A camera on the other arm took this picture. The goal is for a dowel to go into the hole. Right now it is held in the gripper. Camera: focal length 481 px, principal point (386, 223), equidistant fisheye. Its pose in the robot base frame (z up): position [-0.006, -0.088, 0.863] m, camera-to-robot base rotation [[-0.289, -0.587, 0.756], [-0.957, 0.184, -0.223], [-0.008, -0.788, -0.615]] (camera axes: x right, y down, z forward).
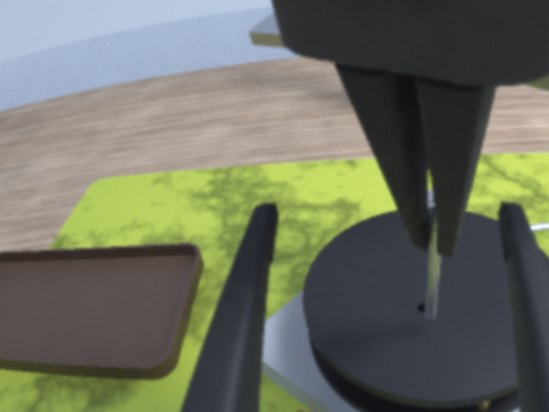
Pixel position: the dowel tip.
(430, 315)
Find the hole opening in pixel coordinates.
(423, 307)
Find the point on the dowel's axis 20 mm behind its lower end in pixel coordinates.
(432, 286)
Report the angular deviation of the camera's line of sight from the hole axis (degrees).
42
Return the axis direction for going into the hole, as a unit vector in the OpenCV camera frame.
[0.01, 0.79, 0.62]
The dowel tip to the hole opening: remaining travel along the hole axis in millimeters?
9.1 mm
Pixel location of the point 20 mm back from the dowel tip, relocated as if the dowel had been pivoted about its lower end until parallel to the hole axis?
(432, 286)
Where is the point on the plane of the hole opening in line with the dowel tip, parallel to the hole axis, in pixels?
(429, 328)
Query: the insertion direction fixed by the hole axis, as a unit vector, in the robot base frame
[0.00, 0.00, -1.00]
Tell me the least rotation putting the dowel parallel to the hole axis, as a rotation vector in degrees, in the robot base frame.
[0, 0, 0]
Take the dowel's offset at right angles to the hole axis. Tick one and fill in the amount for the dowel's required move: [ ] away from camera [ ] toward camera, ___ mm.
Away from camera, 13.3 mm
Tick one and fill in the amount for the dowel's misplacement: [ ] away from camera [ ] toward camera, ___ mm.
Toward camera, 13.3 mm
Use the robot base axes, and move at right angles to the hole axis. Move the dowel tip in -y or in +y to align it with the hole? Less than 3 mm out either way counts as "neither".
neither
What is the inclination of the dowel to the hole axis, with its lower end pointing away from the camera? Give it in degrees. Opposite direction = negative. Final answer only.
0
